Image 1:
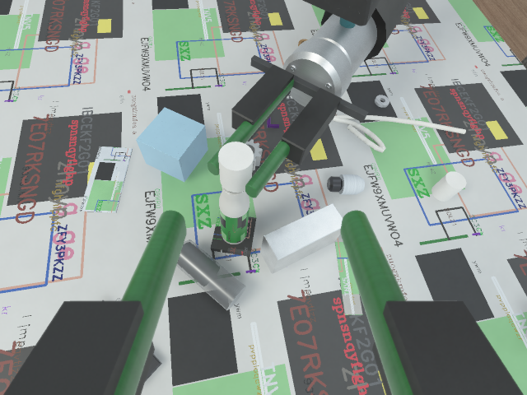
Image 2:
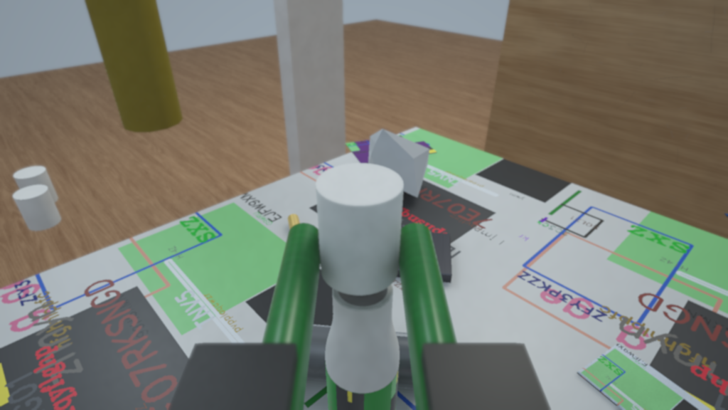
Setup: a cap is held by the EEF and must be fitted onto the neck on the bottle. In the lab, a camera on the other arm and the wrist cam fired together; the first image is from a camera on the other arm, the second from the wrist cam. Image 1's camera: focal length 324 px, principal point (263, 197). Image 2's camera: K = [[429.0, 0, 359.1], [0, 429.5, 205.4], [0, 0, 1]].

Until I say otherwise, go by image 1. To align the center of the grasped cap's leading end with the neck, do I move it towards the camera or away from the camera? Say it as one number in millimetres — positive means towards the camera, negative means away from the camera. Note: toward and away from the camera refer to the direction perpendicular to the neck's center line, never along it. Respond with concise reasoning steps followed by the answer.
Image 1: lower end at (235, 179), neck at (234, 184)
Image 2: lower end at (359, 268), neck at (362, 288)
Let g be the gap along the axis, d the offset away from image 1's camera, and s the offset to the right in image 1
s ≈ 0.9 mm
In image 1 it looks 3.6 mm out along the axis: 0.5 g + 0.86 d = 3.6
In image 2 it looks 5.6 mm out along the axis: 0.73 g - 0.56 d - 0.39 s = 5.6
Solving: g = 7.9 mm, d = -0.4 mm
Answer: -0.4
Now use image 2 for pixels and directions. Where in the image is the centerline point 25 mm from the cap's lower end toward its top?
(359, 195)
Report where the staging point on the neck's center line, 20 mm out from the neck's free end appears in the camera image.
(362, 234)
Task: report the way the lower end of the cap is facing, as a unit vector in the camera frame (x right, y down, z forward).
[0.00, 0.85, 0.53]
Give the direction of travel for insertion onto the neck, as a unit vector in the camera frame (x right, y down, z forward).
[0.00, 0.85, 0.53]
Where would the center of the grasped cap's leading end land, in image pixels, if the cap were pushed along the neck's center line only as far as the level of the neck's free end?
(359, 288)
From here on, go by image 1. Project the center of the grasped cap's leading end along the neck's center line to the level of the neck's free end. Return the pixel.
(235, 184)
